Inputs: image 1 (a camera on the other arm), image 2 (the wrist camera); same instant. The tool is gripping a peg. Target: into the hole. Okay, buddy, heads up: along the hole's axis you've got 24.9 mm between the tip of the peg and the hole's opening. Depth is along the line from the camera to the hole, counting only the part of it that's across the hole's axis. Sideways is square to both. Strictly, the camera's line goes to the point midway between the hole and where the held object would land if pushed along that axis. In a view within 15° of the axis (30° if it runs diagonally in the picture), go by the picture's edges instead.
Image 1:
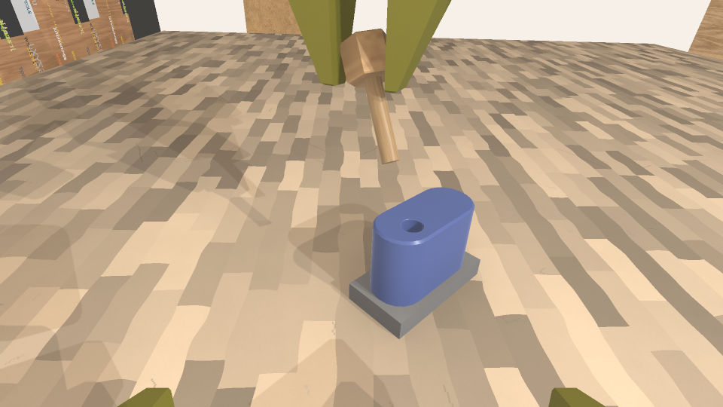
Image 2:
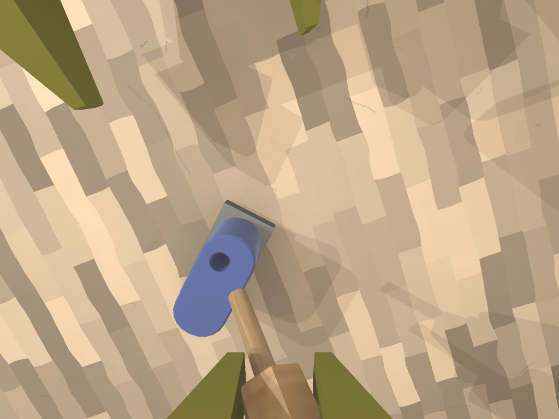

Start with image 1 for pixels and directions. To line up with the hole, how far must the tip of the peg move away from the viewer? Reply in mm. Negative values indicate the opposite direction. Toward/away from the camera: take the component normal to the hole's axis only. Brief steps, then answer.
Image 1: tip at (390, 162), hole at (412, 225)
Image 2: tip at (237, 295), hole at (219, 262)
Let g be the gap along the axis, d the offset away from image 1's camera, and s the offset to the right in image 1
s ≈ -10.7 mm
In image 1 it looks 23.0 mm out along the axis: 0.83 g + 0.56 d + 0.02 s = 23.0
In image 2 it looks 11.3 mm across the axis (right is positive): 0.62 d - 0.78 s = 11.3
Solving: g = 24.8 mm, d = 4.8 mm
Answer: -4.8
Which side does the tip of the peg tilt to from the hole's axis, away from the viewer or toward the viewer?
Toward
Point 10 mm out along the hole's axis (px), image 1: (414, 204)
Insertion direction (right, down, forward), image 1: [-0.03, 0.85, 0.52]
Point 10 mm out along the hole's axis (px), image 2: (215, 271)
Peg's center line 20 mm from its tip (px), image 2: (255, 343)
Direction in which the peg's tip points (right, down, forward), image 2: [-0.38, -0.56, 0.74]
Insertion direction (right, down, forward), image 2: [0.00, -0.20, 0.98]
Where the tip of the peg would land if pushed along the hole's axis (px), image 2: (245, 268)
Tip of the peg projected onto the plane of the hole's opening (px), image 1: (386, 216)
